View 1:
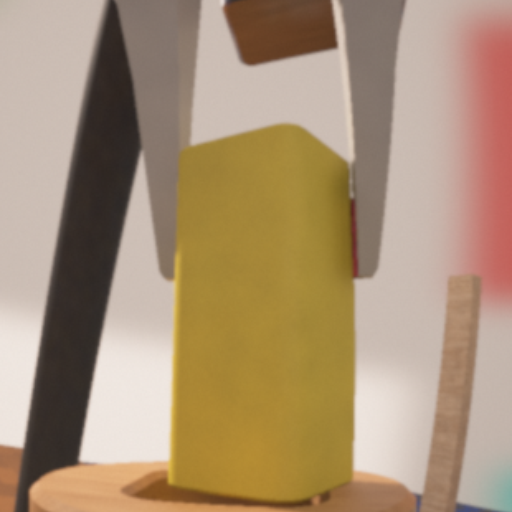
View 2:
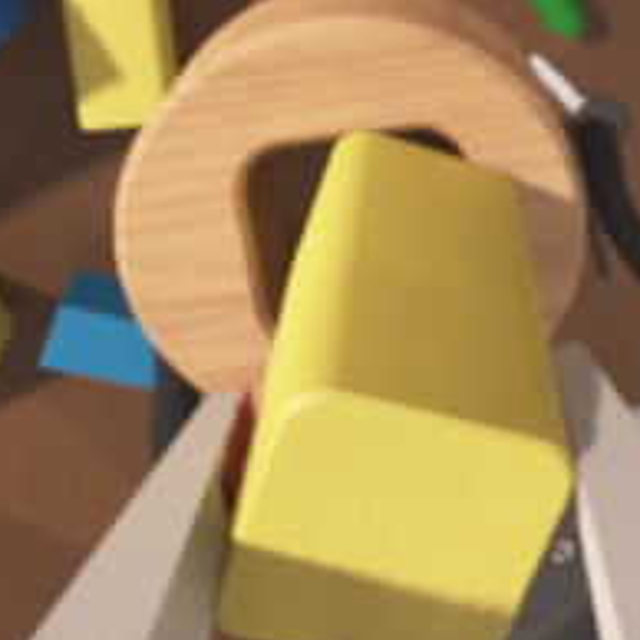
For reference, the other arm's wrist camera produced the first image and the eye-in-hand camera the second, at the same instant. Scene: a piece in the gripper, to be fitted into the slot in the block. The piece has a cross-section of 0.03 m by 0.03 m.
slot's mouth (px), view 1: (230, 485)
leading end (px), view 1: (263, 485)
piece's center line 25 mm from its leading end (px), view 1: (266, 364)
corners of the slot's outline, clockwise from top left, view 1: (117, 495), (164, 468), (319, 473), (322, 506)
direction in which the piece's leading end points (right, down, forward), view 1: [-0.03, 0.96, -0.27]
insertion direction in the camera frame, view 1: [-0.03, 0.96, -0.27]
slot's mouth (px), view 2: (366, 242)
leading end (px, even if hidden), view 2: (404, 230)
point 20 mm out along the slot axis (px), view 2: (359, 305)
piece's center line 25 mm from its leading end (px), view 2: (402, 310)
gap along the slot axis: 0.1 mm
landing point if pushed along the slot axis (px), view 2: (404, 230)
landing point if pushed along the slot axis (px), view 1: (263, 485)
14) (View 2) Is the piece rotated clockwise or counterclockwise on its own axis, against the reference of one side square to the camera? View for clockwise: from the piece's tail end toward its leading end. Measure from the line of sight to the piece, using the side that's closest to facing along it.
clockwise
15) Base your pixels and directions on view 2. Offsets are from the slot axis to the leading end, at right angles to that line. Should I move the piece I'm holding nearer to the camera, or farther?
I should move it farther.
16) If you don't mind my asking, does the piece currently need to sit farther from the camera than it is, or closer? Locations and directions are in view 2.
farther
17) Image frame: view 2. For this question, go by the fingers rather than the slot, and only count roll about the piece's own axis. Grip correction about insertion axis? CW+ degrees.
-26°
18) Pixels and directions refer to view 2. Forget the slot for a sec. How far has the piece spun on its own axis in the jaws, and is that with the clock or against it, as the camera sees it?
26 degrees with the clock
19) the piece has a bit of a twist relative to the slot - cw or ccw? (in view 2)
cw
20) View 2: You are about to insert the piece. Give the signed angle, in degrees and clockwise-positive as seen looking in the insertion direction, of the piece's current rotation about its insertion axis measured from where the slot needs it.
+26°
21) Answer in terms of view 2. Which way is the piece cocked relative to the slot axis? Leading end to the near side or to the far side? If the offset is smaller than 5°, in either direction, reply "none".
none
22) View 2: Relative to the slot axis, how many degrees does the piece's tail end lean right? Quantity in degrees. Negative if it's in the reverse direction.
0
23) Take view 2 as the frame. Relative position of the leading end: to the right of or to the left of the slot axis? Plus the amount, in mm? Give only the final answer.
6.1 mm right
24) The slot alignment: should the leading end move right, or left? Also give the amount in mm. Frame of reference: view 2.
6.1 mm left
